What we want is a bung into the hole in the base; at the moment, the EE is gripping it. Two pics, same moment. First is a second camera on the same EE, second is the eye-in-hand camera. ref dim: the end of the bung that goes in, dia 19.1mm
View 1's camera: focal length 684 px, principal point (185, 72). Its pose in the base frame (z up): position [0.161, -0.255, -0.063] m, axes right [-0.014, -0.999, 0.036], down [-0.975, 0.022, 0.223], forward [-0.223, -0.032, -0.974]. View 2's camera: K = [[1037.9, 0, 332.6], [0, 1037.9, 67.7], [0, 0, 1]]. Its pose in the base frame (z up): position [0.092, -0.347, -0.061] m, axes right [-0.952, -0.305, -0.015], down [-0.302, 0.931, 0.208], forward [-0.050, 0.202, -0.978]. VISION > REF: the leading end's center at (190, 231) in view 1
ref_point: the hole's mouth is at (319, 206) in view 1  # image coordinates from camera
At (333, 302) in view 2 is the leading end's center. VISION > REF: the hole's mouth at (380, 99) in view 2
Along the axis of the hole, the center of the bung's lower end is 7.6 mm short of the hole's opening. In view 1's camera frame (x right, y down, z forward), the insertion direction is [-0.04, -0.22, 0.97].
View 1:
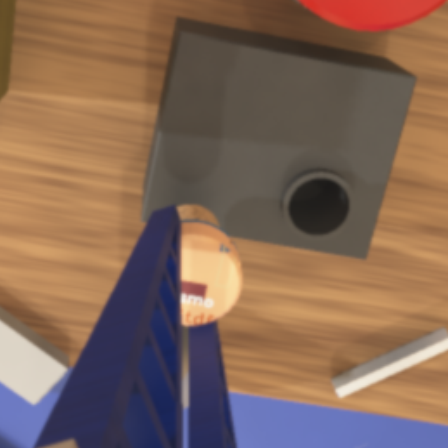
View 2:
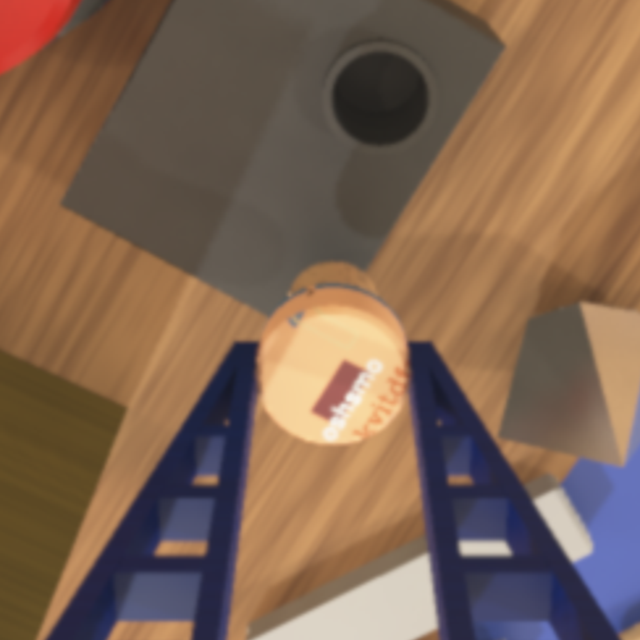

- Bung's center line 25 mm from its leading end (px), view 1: (191, 276)
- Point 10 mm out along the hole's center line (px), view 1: (326, 220)
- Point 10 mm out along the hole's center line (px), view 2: (381, 111)
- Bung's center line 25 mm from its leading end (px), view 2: (333, 369)
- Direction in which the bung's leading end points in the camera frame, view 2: [0.00, -0.25, 0.97]
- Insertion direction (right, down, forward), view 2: [0.01, -0.21, 0.98]
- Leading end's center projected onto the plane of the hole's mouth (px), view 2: (333, 286)
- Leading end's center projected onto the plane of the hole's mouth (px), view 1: (189, 220)
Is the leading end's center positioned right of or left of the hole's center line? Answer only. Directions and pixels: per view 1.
Left
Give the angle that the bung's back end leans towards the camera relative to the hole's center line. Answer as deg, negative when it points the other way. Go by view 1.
-1
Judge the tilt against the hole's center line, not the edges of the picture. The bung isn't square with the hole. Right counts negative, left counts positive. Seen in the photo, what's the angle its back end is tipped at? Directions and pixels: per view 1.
2°
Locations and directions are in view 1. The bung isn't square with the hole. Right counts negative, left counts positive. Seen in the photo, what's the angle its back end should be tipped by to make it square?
-2°
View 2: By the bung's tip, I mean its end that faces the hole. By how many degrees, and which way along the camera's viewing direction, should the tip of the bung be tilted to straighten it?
3° away from the camera
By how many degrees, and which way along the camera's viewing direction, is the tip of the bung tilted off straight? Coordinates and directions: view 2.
3° toward the camera
